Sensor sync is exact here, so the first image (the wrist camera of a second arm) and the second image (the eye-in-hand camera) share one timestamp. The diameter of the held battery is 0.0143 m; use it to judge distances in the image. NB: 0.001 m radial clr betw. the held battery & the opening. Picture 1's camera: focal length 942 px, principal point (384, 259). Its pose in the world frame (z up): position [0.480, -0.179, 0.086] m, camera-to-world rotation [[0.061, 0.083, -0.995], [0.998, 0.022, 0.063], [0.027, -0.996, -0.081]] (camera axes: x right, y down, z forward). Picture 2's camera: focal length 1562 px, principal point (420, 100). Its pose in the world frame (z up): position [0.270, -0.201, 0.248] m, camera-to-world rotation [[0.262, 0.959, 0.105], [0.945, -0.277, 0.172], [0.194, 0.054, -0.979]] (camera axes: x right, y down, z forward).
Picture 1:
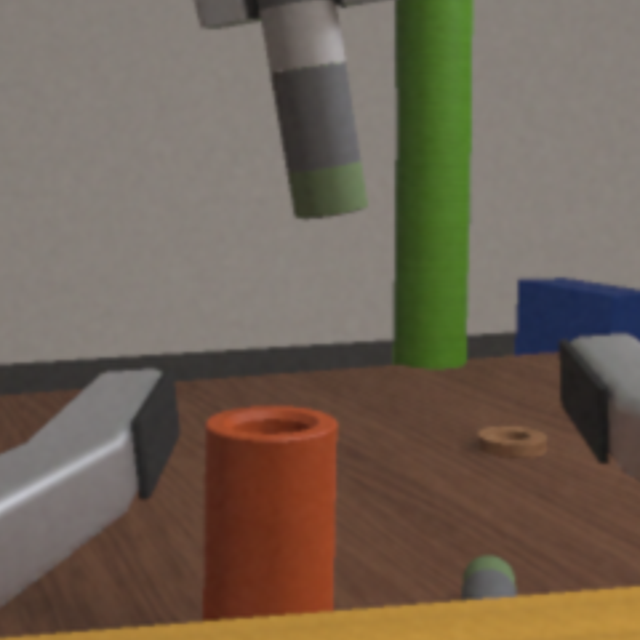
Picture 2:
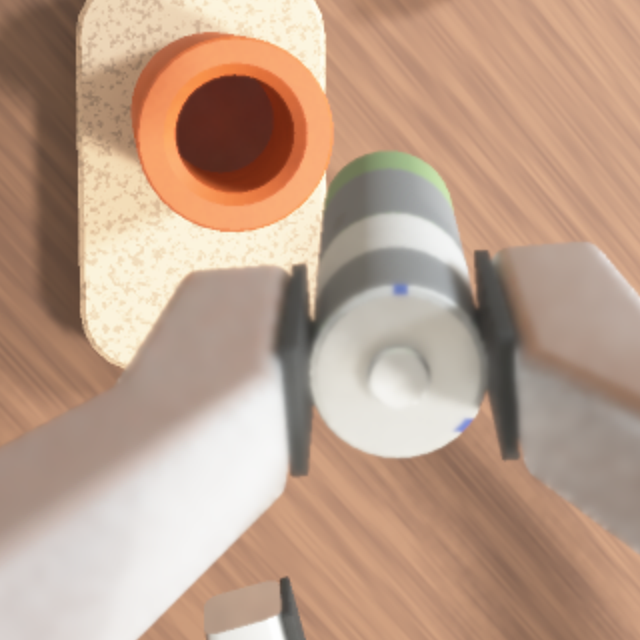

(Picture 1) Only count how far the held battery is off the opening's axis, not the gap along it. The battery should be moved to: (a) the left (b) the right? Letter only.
a
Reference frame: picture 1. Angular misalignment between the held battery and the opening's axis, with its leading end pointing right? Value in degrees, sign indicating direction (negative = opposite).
+11
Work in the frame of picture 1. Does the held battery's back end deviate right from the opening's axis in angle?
no
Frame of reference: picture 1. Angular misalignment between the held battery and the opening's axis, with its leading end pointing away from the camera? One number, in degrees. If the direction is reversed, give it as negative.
+4
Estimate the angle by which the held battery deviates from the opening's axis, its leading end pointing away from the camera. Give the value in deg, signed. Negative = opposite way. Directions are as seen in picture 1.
+4
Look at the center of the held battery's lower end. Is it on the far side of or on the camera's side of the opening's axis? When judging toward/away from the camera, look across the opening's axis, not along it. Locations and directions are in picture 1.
camera's side
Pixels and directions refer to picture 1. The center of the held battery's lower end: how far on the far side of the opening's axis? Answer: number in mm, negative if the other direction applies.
-9
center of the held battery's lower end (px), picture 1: (331, 212)
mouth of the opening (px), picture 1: (271, 421)
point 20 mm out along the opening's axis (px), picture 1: (273, 324)
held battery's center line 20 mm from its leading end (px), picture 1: (314, 108)
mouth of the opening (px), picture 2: (236, 134)
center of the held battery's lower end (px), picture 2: (387, 213)
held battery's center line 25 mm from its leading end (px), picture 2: (392, 280)
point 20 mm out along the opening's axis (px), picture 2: (248, 147)
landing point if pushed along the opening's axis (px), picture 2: (332, 173)
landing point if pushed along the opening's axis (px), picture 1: (326, 433)
